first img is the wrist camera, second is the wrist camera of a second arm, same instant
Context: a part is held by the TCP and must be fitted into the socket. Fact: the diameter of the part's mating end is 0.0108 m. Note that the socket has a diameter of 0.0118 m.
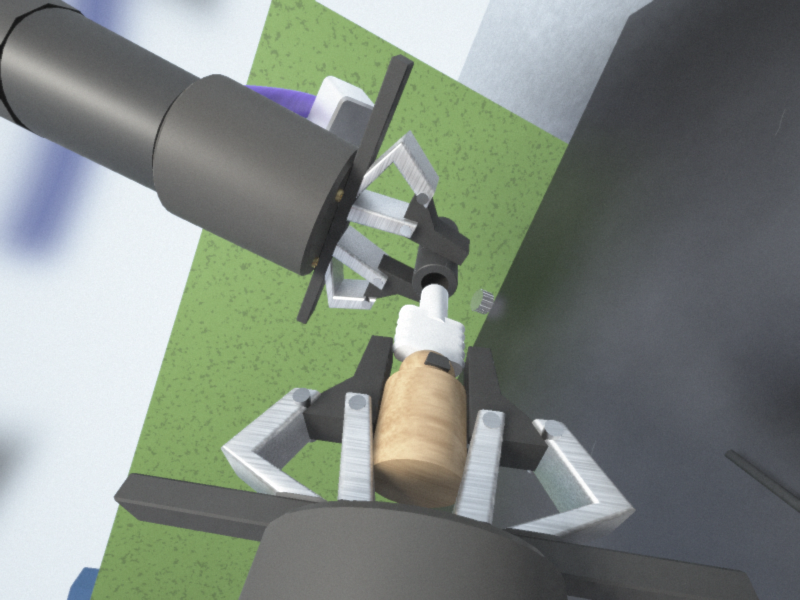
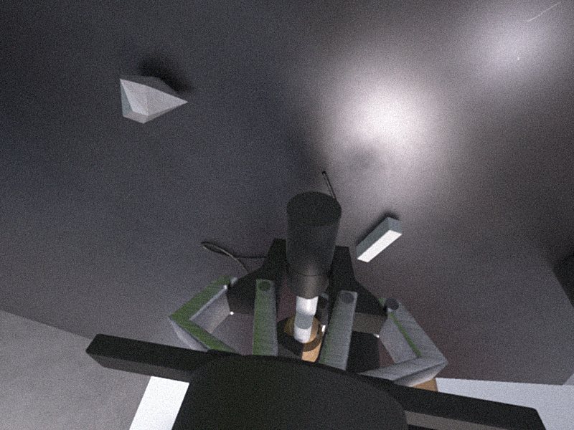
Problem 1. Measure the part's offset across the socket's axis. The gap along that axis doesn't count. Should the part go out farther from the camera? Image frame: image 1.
Yes
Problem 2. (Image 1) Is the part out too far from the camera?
No
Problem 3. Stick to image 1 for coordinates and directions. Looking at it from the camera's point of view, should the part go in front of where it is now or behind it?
behind
